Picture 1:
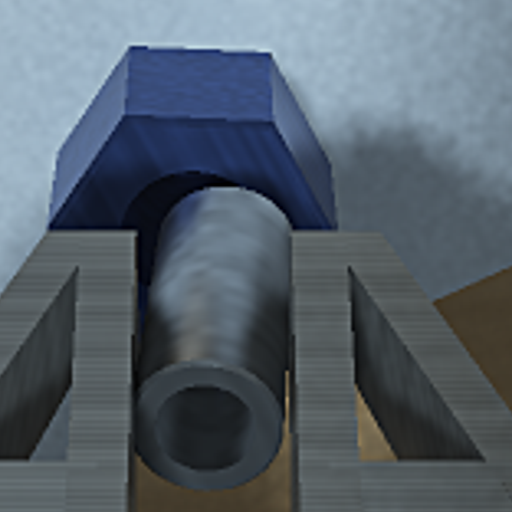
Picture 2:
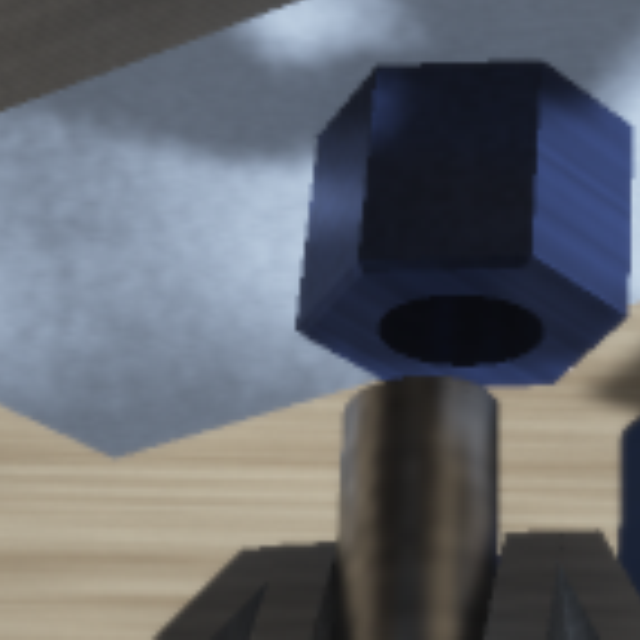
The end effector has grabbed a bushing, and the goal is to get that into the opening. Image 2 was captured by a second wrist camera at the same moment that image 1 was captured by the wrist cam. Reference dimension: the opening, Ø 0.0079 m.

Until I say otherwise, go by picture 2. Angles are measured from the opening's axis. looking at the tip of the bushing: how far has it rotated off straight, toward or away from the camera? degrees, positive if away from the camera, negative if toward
+4.1°
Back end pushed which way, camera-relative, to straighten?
Away from the camera.
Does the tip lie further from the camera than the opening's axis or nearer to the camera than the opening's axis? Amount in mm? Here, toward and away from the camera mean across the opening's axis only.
1 mm further
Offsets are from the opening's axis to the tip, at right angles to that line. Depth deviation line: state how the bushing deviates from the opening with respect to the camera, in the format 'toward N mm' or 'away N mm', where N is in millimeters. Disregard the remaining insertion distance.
away 1 mm
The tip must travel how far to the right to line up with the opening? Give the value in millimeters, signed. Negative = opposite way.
2
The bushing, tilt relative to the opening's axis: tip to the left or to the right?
Left
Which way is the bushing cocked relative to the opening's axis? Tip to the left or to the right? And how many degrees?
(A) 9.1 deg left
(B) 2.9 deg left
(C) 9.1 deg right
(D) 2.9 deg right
B
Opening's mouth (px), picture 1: (193, 237)
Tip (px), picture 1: (226, 247)
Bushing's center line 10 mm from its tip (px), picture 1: (214, 349)
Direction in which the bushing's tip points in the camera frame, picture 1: [0.06, -0.43, 0.90]
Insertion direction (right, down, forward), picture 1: [0.00, -0.38, 0.93]
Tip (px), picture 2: (421, 412)
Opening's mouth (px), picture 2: (461, 331)
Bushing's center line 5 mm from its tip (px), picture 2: (418, 519)
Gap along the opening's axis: 3 mm
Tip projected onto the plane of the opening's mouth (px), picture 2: (427, 342)
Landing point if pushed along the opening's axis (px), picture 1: (226, 219)
